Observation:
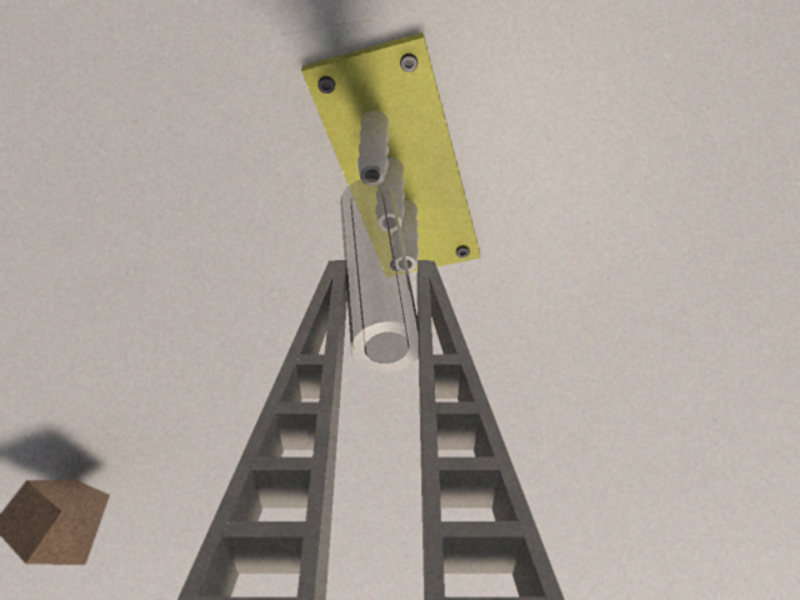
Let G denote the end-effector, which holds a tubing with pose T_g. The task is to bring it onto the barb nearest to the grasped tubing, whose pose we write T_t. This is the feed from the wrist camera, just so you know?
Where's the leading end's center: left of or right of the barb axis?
Left
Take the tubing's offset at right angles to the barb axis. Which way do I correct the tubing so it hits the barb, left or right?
right
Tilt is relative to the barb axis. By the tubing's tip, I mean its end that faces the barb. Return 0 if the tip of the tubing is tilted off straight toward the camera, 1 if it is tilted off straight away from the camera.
1
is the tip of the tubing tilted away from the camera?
yes
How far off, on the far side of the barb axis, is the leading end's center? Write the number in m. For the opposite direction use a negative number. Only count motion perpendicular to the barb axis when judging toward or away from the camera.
+0.0015
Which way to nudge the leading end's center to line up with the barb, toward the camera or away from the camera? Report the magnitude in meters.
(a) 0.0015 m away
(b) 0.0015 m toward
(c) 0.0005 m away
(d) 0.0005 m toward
b
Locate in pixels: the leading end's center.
(367, 202)
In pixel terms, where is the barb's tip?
(372, 175)
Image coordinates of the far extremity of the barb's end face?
(371, 186)
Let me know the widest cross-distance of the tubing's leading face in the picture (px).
55 px
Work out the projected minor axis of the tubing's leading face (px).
46 px
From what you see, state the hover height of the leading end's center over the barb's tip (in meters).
0.0094 m
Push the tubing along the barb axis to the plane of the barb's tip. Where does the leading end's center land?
(368, 180)
